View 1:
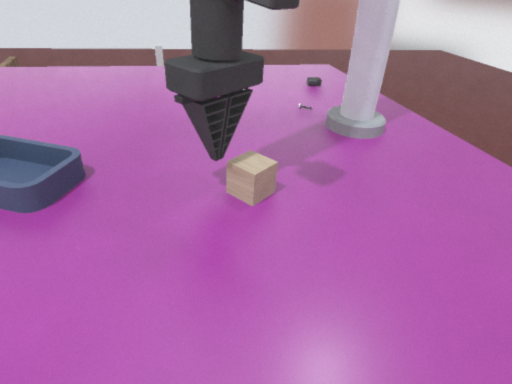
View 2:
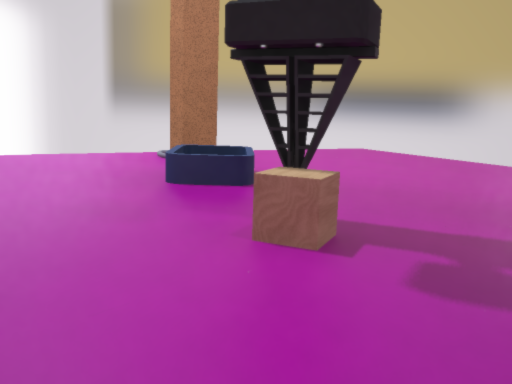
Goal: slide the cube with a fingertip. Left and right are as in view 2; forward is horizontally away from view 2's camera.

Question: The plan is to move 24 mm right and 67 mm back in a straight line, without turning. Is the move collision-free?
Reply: No.
